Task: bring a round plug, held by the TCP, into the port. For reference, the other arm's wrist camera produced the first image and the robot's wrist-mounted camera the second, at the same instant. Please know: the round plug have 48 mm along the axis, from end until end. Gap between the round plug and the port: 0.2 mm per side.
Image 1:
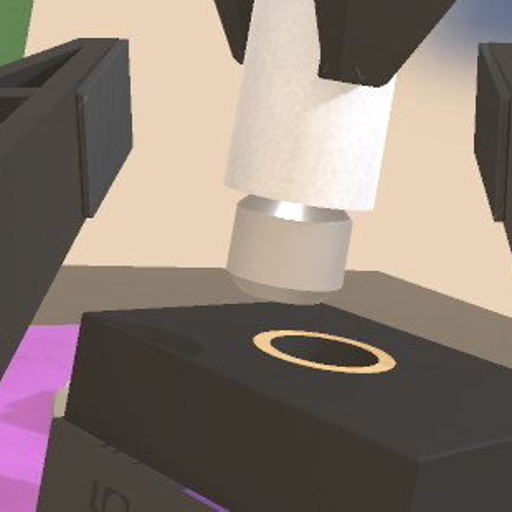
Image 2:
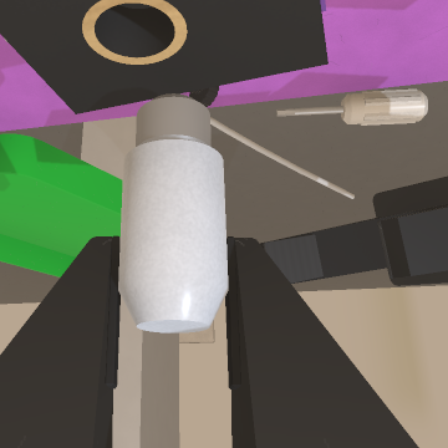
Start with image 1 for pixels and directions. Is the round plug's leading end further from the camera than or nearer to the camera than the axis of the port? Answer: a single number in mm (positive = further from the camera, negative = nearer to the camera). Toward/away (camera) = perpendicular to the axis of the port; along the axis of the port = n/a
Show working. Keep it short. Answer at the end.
Image 1: tip at (281, 294), port at (324, 350)
Image 2: tip at (173, 108), port at (134, 32)
Let g be the gap along the axis, d the offset away from image 1's camera, and s the offset to the right in image 1
s ≈ -7.6 mm
In image 1 it looks 6.5 mm out along the axis: 0.97 g + 0.23 d + 0.01 s = 6.5
In image 2 it looks 9.2 mm across the axis (right is positive): -0.91 d + 0.42 s = 9.2
Solving: g = 10.0 mm, d = -13.6 mm
Final answer: -13.6

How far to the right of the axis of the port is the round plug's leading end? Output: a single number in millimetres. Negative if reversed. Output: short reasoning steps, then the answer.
Tip at (281, 294), port at (324, 350)
Gap along the axis ≈ 10.0 mm
Pushed straight in, it lands at (268, 365)
Its miss has a component of 52.3 px to the left
Scale that way ≈ 6.87 px/mm
Offset = 52.3 / 6.87 = 7.6 mm
Final answer: -7.6
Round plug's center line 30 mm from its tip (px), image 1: (317, 82)
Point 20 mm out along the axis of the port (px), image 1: (346, 220)
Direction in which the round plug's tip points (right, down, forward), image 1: [-0.17, 0.99, -0.02]
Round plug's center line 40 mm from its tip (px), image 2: (173, 283)
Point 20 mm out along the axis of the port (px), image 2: (131, 113)
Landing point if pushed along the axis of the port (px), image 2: (173, 71)
